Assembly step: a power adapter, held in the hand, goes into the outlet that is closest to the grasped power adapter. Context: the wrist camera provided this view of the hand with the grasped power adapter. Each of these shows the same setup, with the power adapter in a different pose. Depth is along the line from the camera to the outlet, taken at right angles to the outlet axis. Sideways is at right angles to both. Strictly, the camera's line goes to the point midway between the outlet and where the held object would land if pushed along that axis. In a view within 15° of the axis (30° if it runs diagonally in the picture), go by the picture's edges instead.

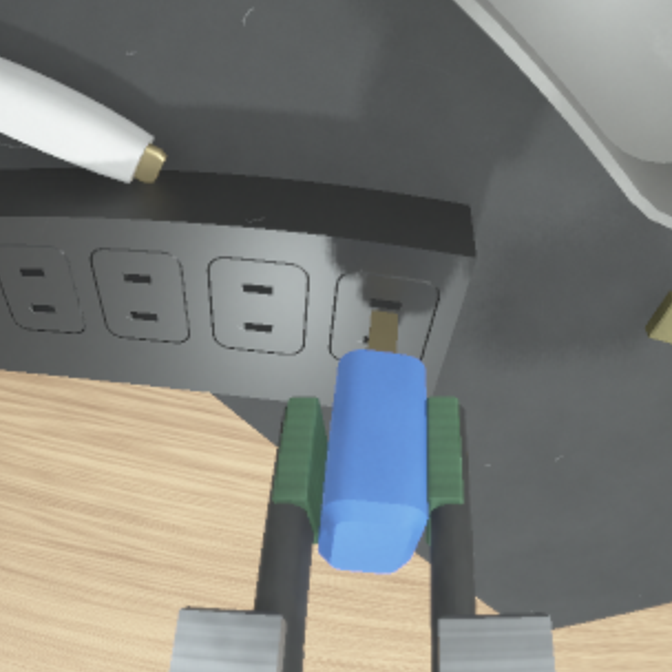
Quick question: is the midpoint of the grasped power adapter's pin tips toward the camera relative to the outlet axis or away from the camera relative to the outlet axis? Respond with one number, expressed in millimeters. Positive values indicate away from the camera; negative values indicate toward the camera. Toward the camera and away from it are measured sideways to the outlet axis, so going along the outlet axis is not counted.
0
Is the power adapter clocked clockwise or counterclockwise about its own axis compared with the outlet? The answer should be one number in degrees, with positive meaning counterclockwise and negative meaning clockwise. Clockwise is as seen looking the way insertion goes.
0.0
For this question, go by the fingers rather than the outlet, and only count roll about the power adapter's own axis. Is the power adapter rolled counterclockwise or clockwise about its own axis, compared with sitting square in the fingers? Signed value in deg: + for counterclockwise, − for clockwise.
-10.8
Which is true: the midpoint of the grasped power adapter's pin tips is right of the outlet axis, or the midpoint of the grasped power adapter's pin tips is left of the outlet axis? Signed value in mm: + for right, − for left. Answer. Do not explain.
0
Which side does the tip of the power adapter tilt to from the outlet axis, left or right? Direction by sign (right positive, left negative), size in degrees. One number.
0.1
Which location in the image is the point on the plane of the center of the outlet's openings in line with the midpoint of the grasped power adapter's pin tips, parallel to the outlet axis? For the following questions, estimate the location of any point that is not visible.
(381, 324)

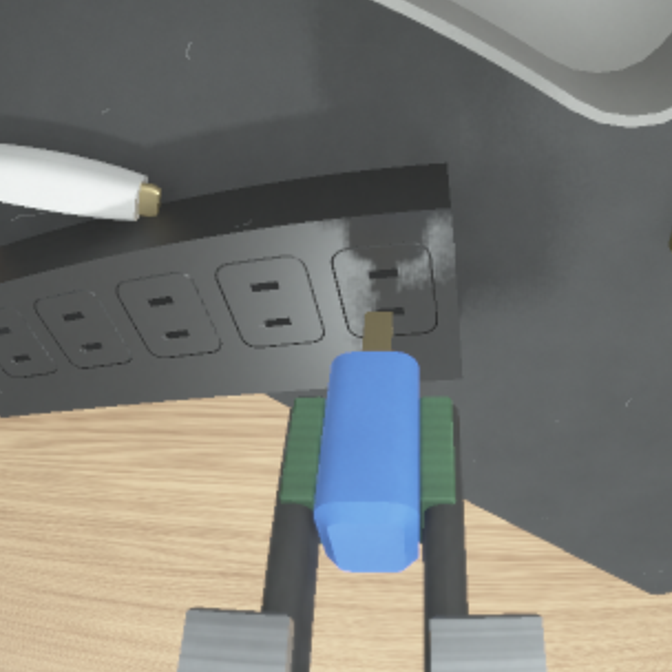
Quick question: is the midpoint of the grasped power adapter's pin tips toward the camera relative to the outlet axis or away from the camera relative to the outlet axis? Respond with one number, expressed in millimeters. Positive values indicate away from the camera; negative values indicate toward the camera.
2
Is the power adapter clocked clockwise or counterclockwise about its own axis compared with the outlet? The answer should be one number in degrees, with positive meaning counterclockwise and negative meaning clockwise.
-5.6
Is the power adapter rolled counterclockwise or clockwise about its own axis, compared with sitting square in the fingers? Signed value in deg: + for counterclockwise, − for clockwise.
0.0
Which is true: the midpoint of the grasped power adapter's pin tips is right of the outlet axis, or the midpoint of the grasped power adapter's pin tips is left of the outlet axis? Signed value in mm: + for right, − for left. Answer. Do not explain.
-1
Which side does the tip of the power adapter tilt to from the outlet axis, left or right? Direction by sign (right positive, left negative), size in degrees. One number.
0.0
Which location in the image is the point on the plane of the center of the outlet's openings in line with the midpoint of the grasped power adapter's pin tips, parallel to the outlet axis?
(382, 299)

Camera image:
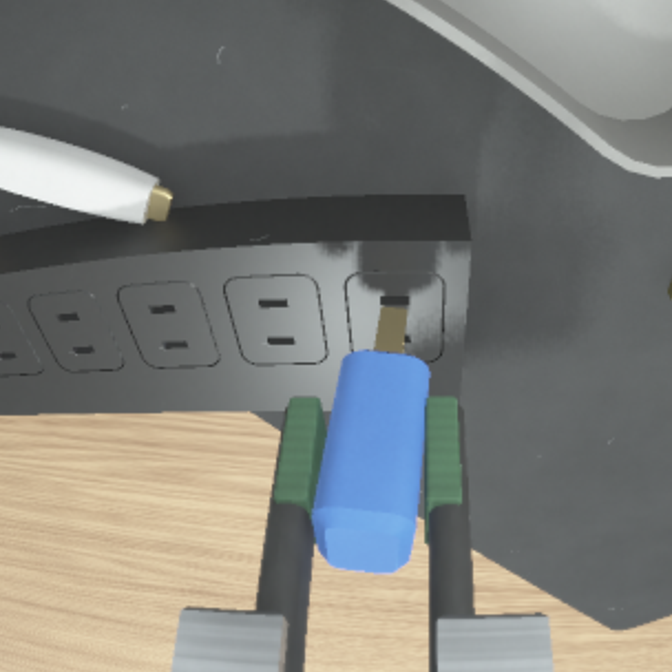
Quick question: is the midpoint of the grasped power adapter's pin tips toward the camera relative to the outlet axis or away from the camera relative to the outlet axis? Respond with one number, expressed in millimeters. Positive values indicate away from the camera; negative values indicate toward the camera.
-4
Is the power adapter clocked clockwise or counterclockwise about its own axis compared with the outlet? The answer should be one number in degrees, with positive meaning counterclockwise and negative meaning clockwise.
-5.2
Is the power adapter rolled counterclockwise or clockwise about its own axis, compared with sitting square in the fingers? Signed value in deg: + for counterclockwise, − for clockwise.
-5.0
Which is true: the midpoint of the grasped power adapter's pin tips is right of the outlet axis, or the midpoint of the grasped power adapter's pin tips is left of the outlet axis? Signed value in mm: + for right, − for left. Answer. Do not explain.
-1
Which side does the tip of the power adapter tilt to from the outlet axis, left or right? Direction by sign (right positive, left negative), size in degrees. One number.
4.5
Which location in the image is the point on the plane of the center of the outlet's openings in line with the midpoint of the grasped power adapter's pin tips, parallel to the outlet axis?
(393, 308)

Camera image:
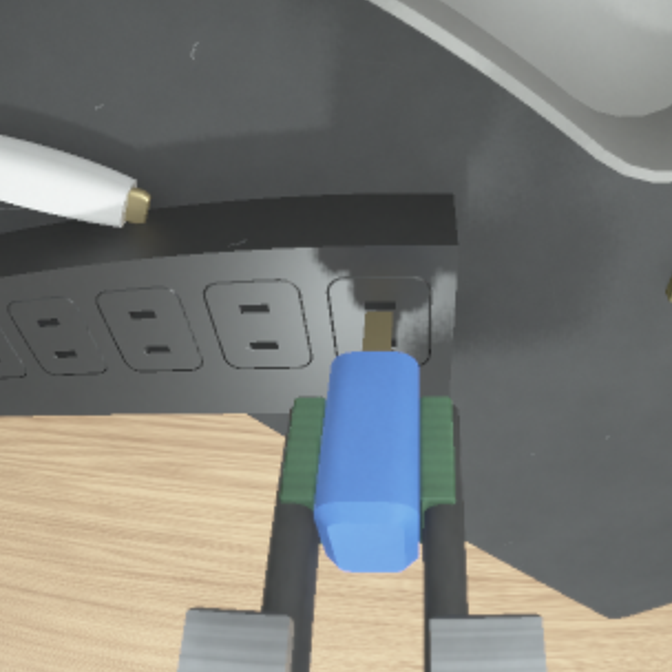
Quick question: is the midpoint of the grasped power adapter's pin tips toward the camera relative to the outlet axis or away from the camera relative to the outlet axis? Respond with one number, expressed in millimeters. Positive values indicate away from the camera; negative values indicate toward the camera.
0
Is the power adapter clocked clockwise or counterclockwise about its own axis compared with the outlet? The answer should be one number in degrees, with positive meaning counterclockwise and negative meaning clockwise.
0.0
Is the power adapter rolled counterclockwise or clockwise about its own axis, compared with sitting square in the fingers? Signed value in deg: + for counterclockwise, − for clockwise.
0.0
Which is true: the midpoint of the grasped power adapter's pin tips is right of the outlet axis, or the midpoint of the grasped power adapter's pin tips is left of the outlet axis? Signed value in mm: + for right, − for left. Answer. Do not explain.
0
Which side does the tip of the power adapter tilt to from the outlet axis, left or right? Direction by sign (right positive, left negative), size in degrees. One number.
0.0
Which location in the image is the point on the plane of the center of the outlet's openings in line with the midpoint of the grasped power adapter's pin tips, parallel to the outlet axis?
(380, 325)

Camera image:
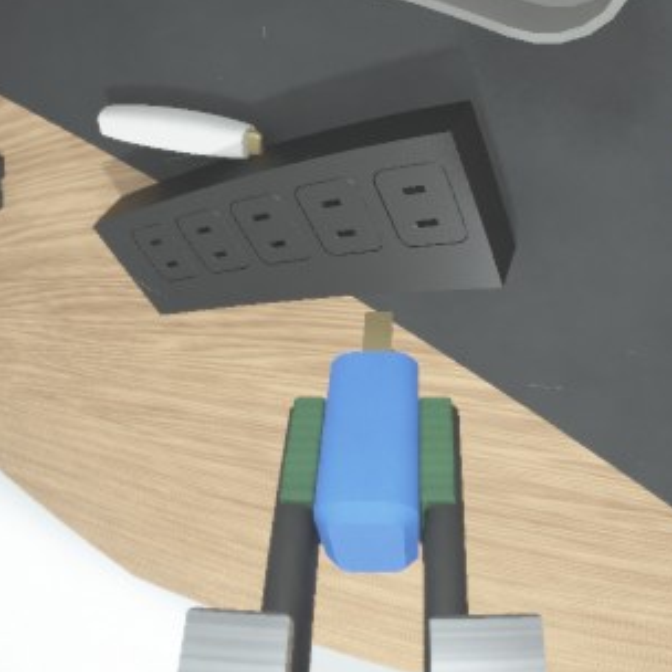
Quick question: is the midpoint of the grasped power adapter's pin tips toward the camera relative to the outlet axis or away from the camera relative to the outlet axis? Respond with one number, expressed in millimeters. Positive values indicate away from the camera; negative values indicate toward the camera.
-5
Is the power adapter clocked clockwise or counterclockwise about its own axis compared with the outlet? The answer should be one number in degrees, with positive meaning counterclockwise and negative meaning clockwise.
-19.6
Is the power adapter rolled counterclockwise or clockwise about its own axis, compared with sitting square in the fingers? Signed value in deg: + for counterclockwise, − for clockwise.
0.0
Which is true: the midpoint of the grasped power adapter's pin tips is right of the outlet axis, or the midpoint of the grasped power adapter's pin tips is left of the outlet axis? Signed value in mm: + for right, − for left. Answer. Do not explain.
6
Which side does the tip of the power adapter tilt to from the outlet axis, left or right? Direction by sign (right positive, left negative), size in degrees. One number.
-15.0
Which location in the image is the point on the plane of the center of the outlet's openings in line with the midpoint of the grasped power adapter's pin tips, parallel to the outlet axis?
(444, 204)

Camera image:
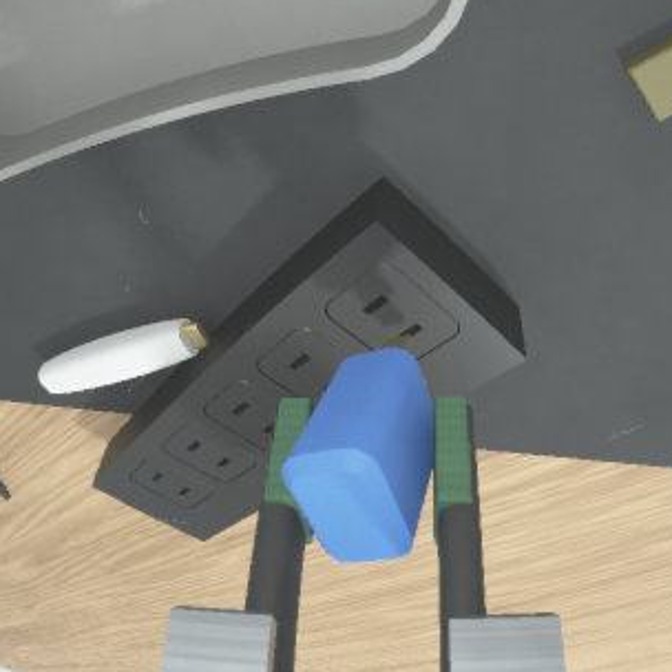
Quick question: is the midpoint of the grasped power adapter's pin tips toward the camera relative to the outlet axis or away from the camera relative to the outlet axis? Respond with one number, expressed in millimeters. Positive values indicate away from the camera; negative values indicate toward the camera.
4
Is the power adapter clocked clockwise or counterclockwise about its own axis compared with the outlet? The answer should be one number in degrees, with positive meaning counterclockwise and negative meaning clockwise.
-22.5
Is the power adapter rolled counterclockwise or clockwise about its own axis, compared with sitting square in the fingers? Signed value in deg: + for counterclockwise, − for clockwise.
18.5
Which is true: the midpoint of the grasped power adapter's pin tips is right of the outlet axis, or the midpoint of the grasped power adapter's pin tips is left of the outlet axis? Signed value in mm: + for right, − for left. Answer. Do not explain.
4
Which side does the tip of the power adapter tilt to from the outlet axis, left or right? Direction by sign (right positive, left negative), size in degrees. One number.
9.8
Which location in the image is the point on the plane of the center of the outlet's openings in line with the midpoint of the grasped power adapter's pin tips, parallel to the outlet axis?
(408, 331)

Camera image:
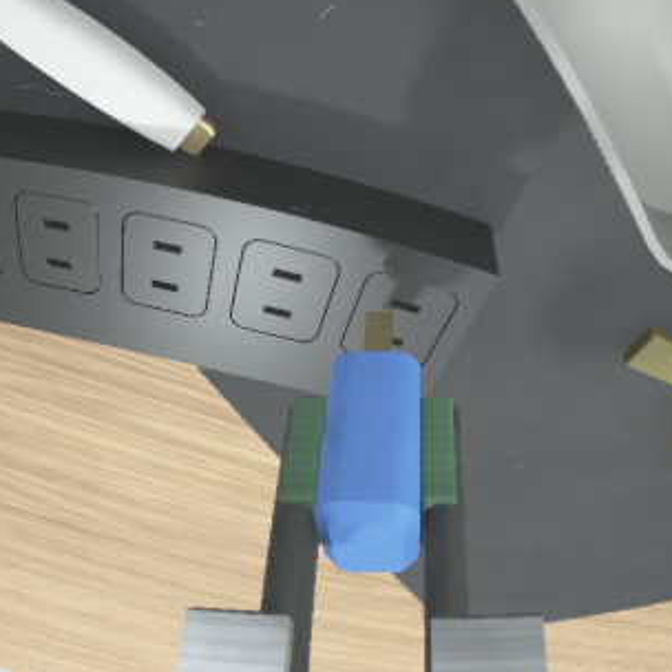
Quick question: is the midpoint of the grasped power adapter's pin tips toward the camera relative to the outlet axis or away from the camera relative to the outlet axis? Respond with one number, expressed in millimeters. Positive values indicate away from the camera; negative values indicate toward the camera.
-6
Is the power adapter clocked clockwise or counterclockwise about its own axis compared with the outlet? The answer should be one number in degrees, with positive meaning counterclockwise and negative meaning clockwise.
19.4
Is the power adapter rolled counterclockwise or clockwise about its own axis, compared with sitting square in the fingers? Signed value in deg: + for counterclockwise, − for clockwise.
-1.3
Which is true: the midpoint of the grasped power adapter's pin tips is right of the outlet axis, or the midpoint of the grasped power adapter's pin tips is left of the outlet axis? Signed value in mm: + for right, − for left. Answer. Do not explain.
-4
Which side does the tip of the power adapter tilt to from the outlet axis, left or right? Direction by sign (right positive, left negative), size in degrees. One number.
0.1
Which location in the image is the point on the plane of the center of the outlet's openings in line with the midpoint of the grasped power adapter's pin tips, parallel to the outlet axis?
(382, 307)

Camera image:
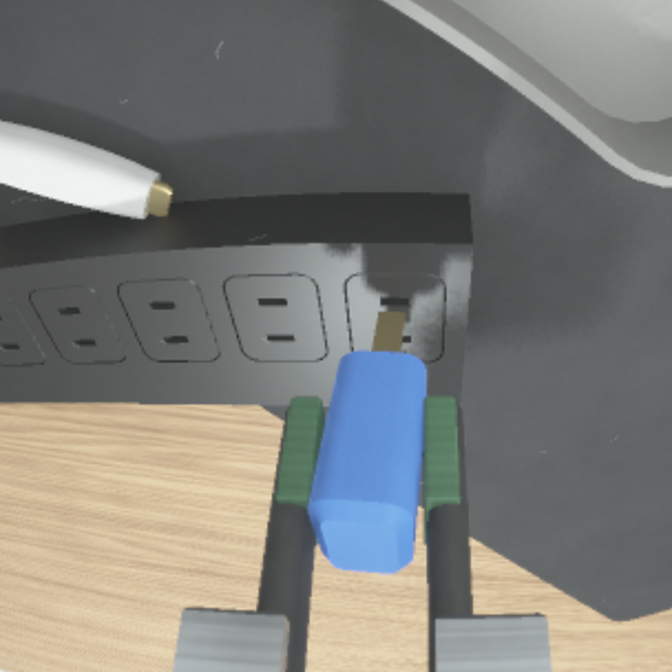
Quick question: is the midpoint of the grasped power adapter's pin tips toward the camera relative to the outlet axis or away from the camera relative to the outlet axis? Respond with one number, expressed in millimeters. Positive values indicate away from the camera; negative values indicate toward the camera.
-1
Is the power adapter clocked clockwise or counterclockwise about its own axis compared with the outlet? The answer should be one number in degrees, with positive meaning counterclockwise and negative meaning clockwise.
0.0
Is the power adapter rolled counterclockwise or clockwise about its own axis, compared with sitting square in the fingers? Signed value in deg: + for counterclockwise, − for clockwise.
0.0
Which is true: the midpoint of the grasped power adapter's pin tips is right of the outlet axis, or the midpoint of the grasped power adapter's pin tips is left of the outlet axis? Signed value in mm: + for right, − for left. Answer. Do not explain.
0
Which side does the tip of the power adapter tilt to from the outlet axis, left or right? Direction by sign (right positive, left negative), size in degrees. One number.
2.7
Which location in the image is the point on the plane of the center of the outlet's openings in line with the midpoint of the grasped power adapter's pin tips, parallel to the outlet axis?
(394, 316)
